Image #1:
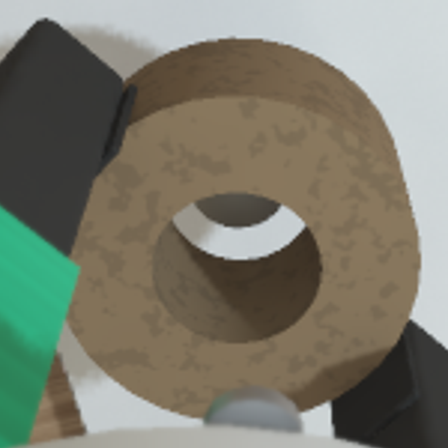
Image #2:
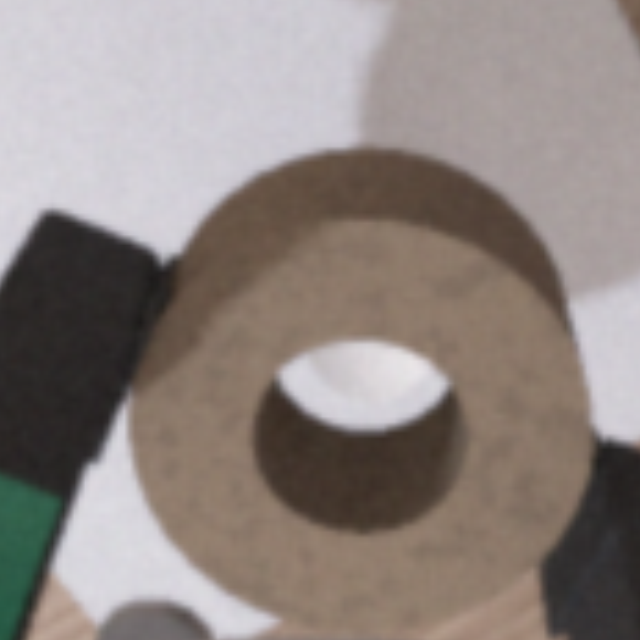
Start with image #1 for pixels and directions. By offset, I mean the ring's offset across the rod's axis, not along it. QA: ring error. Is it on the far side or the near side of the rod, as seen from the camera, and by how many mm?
Far side, 0.8 mm

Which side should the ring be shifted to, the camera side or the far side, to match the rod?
The camera side, 0.8 mm.
